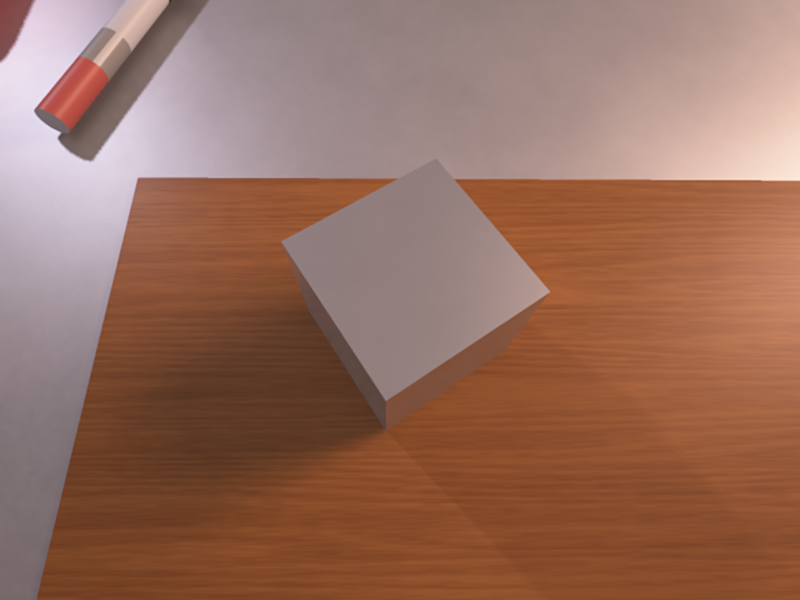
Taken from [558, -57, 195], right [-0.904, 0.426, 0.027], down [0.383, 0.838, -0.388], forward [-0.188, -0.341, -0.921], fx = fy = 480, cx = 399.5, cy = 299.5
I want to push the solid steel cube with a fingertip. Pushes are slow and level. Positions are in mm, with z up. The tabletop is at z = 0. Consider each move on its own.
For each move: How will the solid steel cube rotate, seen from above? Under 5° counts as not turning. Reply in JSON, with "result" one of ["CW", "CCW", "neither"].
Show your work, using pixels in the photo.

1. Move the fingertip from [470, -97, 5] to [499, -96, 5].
Center of mass: [409, 303]
Path: [535, 314] to [476, 342]
Looking along the push, its line passes 19 mm left of the center of mass.
Pushing on the left turns it clockwise.
Answer: {"result": "CW"}

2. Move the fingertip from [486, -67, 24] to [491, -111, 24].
Center of mass: [409, 303]
Path: [554, 381] to [484, 287]
Looking along the push, its line passes 31 mm right of the center of mass.
Pushing on the right turns it counterclockwise.
Answer: {"result": "CCW"}

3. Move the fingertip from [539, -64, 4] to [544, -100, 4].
Center of mass: [409, 303]
Path: [423, 460] to [373, 381]
Looking along the push, its line passes 24 mm left of the center of mass.
Pushing on the left turns it clockwise.
Answer: {"result": "CW"}
